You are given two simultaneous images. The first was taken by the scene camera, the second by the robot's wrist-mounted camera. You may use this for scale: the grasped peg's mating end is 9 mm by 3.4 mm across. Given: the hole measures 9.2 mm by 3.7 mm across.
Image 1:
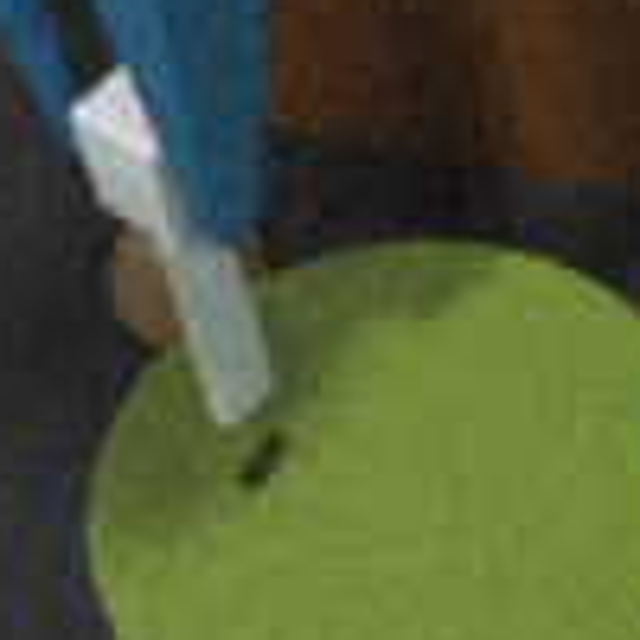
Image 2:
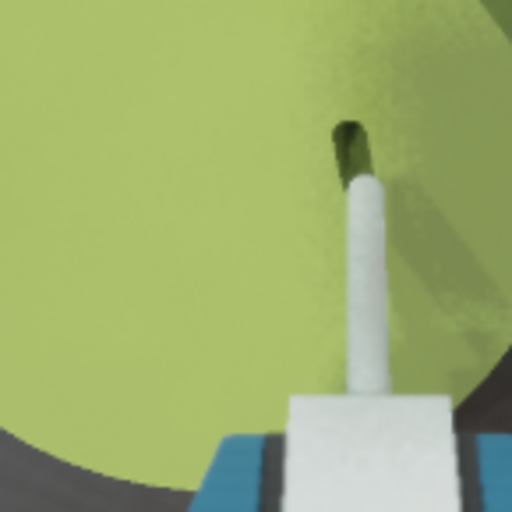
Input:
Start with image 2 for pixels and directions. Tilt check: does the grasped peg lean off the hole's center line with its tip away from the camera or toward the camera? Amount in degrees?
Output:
0°
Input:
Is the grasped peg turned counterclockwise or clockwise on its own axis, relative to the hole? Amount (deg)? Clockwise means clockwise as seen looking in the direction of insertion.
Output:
clockwise, 10°
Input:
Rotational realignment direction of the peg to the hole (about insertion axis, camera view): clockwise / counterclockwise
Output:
counterclockwise
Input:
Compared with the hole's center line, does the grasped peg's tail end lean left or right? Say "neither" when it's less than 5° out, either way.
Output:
neither
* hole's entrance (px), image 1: (264, 460)
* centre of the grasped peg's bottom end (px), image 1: (243, 401)
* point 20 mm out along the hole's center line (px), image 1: (235, 362)
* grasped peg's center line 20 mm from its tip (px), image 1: (212, 299)
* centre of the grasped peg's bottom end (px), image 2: (365, 213)
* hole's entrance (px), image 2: (354, 159)
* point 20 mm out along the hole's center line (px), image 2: (352, 259)
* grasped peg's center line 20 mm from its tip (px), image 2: (367, 324)
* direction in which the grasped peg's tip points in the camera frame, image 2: [-0.01, -0.53, 0.84]
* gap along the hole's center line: 10.7 mm
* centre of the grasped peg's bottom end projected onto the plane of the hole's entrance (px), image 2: (365, 162)
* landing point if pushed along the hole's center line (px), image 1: (259, 453)
